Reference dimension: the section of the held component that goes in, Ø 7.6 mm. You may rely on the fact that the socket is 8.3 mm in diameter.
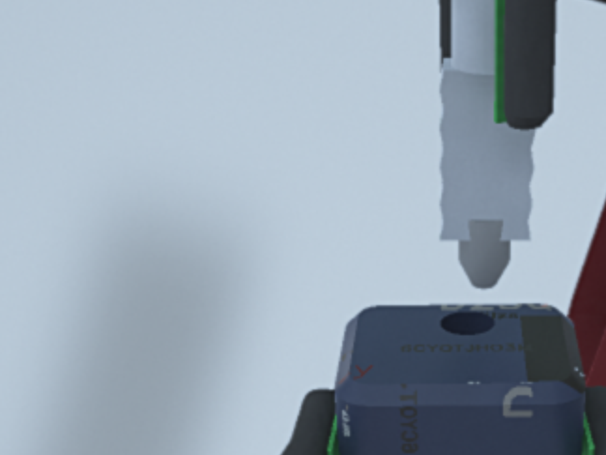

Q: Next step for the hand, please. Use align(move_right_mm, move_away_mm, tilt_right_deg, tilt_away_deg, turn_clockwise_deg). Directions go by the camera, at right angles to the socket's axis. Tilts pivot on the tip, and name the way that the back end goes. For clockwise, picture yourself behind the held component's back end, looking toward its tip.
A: align(-2.5, 0.4, -1, 2, 0)
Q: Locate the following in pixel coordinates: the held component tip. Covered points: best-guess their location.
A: [483, 283]
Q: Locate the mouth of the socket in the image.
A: [467, 323]
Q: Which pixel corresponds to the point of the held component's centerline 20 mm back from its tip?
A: [486, 152]
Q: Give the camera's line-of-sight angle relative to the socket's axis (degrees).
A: 64.3
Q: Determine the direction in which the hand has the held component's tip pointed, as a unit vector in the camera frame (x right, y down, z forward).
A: [0.00, 0.83, 0.55]
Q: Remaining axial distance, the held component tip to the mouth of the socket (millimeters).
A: 6.7 mm
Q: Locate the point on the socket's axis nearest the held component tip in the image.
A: [467, 282]
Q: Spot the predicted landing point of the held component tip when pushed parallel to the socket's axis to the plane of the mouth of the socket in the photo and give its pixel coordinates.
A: [483, 324]
